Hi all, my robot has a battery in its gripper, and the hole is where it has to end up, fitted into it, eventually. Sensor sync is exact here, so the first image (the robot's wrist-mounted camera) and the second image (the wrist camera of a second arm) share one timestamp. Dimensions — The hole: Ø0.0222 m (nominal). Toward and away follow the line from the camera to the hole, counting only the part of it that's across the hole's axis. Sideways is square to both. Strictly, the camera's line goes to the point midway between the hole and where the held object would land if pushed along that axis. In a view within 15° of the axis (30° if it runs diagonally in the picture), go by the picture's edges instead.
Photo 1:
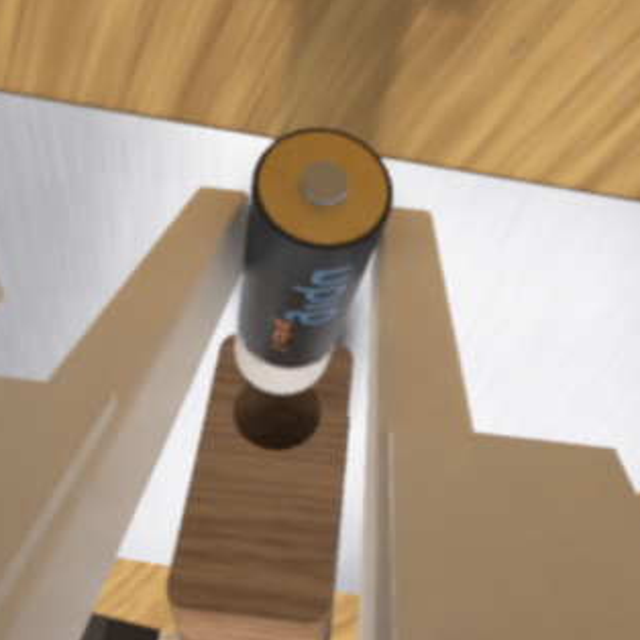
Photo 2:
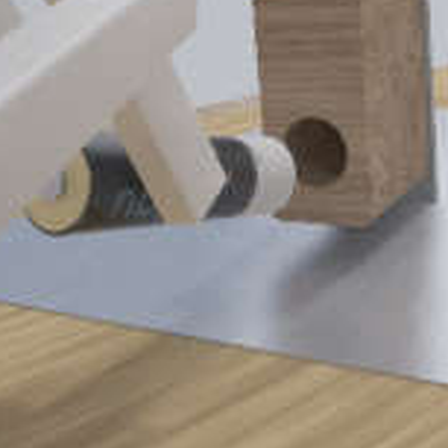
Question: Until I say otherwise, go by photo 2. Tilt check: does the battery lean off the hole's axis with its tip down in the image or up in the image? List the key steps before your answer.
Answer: Tip at x=264, y=175
50 mm back along its center line: x=129, y=180
If it were straight, that would be at x=150, y=238
The difference has a component of 60.8 px up in the image
At about 4.54 px/mm, that's 60.8 / 4.54 = 13.4 mm
Its rear end leans asin(13.4 / 50) = 16° that way, so its tip points down in the image
So: Down
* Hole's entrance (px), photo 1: x=277, y=411
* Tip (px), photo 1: x=281, y=348
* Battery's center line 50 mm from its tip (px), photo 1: x=307, y=247
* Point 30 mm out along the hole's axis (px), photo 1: x=278, y=341
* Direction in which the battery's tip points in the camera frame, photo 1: [-0.12, 0.41, 0.90]
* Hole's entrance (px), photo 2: x=314, y=152
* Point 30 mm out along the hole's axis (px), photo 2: x=265, y=180
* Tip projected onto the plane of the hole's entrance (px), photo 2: x=311, y=149
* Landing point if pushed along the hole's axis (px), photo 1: x=280, y=414
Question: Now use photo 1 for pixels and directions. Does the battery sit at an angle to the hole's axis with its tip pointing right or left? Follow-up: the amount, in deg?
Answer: Left, 5 degrees
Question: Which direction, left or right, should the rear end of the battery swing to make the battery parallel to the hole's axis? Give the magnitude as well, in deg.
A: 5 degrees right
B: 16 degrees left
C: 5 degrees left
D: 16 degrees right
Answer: C
